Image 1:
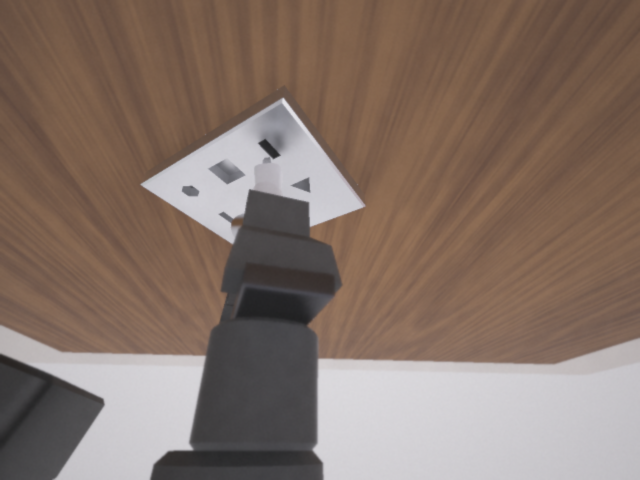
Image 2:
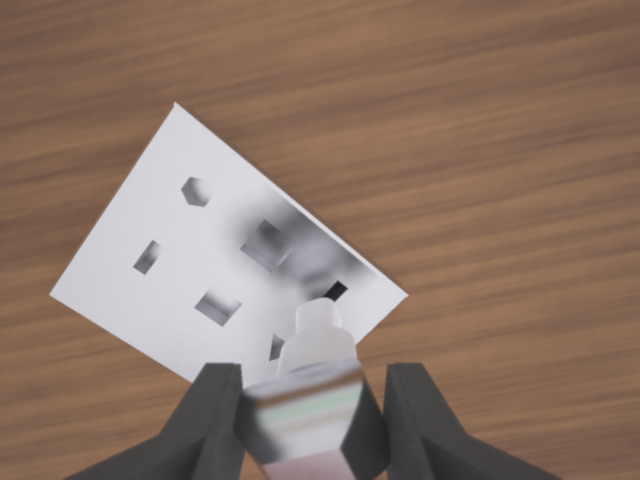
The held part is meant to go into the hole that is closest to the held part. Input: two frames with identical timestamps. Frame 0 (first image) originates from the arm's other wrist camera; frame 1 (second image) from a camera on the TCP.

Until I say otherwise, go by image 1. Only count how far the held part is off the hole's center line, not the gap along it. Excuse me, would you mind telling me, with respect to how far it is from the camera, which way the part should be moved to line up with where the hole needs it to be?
Nearer the camera
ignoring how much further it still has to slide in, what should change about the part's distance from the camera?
make it closer
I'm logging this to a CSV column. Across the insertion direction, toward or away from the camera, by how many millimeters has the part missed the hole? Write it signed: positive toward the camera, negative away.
-4
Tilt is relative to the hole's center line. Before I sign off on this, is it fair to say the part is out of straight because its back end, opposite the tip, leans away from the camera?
Yes
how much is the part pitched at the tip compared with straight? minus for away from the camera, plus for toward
+2.5°
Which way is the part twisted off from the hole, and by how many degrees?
Clockwise, 28.6°
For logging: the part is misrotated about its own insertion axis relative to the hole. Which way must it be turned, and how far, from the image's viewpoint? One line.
counterclockwise 28.6 degrees
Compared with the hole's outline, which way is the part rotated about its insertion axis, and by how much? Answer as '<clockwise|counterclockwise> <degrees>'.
clockwise 28.6
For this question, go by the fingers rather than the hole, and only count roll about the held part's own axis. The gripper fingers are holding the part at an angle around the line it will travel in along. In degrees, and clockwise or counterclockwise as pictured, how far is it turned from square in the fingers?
21.5 degrees, counterclockwise
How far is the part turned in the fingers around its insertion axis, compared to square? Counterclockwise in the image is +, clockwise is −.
21.5°
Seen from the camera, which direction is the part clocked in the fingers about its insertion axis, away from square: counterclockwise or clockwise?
counterclockwise
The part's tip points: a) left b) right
a
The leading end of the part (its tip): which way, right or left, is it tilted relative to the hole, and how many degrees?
Left, 4.5°
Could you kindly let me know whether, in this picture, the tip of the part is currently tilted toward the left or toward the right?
The tip is tilted toward the left.
